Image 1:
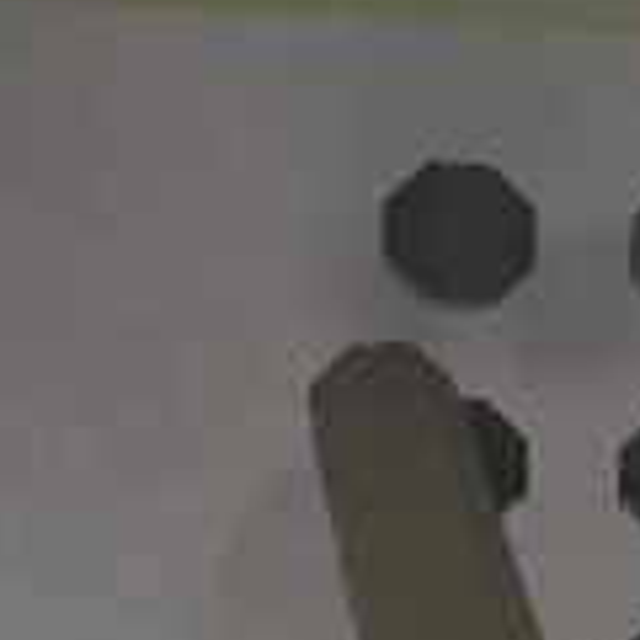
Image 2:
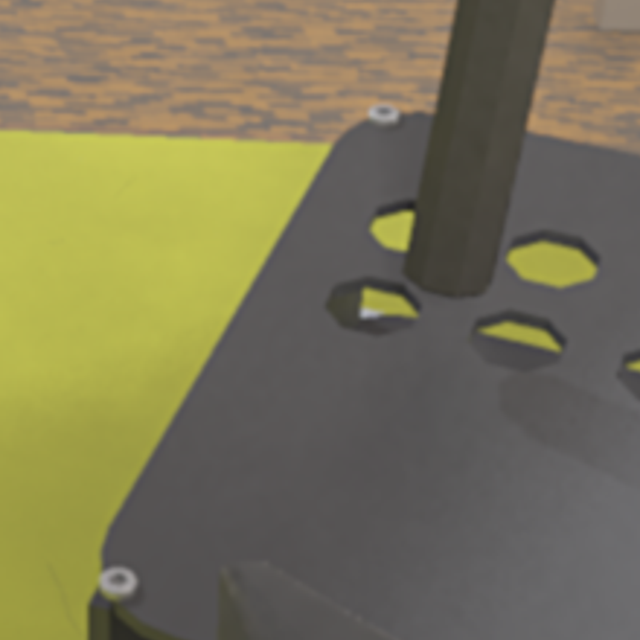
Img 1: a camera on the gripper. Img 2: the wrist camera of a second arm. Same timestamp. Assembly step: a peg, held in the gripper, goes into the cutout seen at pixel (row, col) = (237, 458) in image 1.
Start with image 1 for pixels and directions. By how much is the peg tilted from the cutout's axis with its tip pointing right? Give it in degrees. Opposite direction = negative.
-14
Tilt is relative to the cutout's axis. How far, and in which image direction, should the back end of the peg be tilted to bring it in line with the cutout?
14° to the left
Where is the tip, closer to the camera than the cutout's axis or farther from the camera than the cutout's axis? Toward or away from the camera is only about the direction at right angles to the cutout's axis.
farther
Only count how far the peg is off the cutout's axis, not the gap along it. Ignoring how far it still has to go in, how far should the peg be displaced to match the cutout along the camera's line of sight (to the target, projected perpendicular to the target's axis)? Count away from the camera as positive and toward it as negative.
-12.6 mm
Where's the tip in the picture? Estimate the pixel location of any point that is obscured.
(380, 405)
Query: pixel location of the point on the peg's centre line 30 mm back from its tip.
(426, 563)
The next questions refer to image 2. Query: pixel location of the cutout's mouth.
(373, 305)
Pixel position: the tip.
(446, 280)
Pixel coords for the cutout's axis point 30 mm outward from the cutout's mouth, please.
(391, 138)
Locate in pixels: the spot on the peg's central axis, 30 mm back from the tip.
(488, 82)
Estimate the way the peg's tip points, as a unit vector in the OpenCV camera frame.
[-0.10, 0.86, 0.50]
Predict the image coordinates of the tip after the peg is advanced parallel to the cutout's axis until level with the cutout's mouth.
(437, 344)
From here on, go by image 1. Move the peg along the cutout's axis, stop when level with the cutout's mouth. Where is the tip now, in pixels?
(397, 355)
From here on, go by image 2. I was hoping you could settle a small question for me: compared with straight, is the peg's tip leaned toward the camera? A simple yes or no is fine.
Yes
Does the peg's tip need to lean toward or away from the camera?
It needs to lean away from the camera.
